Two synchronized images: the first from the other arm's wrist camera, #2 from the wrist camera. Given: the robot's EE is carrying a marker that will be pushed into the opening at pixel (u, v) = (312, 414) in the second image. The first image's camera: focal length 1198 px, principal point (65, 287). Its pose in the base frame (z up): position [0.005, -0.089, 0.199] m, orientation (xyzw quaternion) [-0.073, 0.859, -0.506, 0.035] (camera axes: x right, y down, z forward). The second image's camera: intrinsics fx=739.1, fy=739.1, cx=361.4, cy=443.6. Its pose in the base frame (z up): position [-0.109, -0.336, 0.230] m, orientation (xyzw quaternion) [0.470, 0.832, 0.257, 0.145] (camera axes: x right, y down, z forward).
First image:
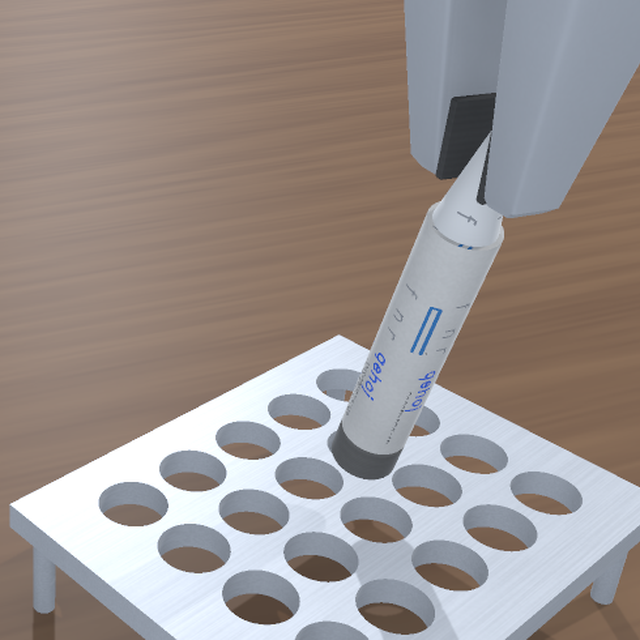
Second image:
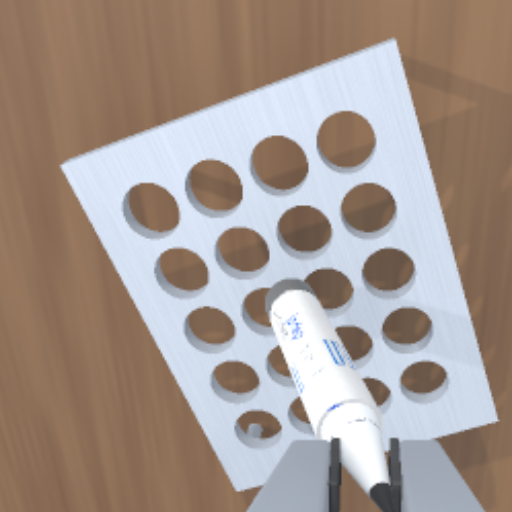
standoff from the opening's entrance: 9.3 mm
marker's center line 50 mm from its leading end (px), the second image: (330, 387)
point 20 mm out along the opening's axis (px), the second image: (308, 450)
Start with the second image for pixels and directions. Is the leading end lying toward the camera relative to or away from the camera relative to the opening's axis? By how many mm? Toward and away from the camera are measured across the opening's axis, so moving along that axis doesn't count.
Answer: toward, 41.6 mm
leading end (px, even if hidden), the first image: (361, 456)
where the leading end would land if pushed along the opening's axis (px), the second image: (292, 288)
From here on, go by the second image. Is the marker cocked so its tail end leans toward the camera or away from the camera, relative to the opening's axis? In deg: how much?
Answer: toward, 3°
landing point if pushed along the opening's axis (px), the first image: (356, 490)
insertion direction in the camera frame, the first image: [-0.01, 0.87, 0.48]
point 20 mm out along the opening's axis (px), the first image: (200, 471)
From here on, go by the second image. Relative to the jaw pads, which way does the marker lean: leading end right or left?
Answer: left
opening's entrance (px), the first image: (194, 547)
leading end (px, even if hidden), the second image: (289, 301)
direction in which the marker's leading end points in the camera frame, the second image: [-0.26, -0.54, 0.80]
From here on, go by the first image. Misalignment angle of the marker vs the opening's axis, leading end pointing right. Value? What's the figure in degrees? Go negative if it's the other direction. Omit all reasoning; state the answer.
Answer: -9
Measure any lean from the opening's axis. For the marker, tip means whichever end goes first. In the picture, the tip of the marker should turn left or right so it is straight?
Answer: right
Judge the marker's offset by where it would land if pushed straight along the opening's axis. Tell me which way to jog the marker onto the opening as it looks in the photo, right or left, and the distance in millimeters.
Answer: Left, 32.7 millimeters
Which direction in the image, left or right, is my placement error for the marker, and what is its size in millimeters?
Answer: Right, 32.7 mm
